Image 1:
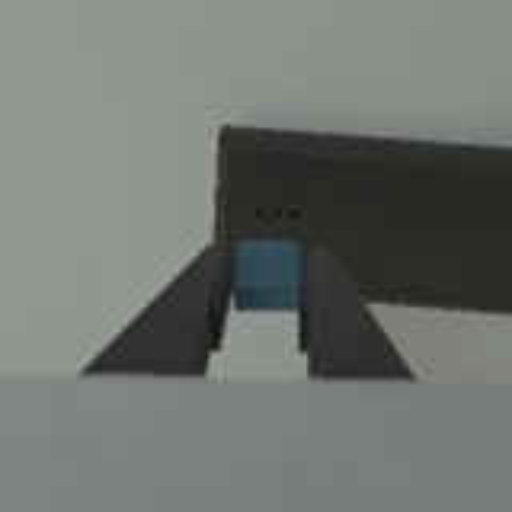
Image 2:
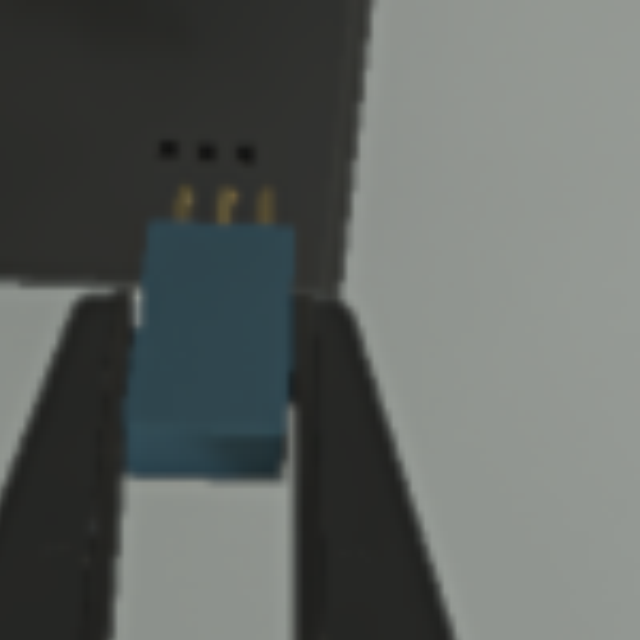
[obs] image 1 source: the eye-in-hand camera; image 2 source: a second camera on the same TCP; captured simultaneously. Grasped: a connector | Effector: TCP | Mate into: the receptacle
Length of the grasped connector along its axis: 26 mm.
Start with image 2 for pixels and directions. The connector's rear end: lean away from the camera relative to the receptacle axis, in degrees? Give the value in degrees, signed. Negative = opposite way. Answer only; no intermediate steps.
3
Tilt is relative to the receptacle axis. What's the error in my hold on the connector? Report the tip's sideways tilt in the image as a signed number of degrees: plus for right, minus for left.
5°
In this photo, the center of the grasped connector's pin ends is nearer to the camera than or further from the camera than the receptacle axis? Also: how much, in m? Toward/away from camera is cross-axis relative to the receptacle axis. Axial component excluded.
0.001 m nearer
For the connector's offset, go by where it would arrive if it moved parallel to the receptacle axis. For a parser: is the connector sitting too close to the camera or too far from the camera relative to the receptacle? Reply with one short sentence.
It is too close to the camera.
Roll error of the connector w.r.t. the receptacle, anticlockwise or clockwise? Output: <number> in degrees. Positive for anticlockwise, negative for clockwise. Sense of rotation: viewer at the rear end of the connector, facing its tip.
3
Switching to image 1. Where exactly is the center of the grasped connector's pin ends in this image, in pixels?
(267, 240)
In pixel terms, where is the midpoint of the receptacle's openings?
(278, 214)
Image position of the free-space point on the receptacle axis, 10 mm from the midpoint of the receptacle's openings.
(272, 236)
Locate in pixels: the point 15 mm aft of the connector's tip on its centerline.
(266, 272)
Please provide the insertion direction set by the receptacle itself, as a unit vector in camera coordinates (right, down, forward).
[0.09, -0.35, 0.93]
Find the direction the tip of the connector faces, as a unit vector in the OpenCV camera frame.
[0.01, -0.30, 0.95]
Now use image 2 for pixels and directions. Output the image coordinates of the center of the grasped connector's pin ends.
(226, 193)
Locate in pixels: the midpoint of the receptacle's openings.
(206, 152)
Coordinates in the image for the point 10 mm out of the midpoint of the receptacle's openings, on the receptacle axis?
(211, 229)
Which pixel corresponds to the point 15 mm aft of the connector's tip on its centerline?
(214, 333)
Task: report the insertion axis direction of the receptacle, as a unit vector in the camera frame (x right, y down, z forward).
[-0.05, -0.29, 0.96]
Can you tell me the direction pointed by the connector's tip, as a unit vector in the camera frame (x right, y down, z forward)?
[0.03, -0.34, 0.94]
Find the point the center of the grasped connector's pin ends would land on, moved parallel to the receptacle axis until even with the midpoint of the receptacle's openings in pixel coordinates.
(221, 134)
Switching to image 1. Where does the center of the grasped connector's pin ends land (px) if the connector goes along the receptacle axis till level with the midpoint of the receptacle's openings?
(272, 222)
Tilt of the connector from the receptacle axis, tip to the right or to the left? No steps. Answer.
left
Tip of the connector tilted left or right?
Left
